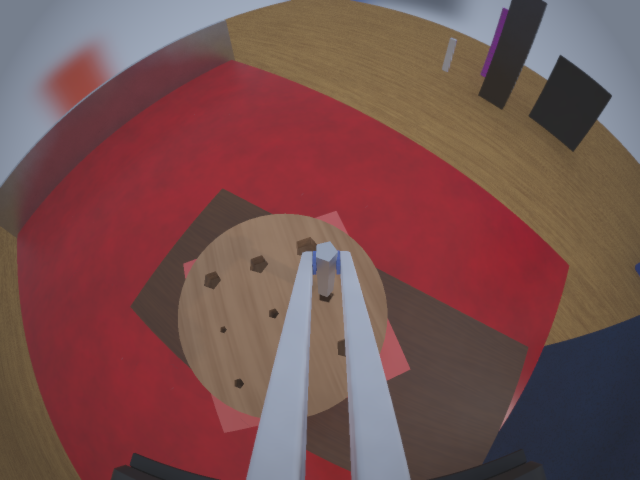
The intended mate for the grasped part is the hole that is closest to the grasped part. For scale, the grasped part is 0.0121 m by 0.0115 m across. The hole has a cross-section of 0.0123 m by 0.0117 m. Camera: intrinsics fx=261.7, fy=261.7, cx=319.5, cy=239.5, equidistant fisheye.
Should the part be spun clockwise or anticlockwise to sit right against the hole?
anticlockwise

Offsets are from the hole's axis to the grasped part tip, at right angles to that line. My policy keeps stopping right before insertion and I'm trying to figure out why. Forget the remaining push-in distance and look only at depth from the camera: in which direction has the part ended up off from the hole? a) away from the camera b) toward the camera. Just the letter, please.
a
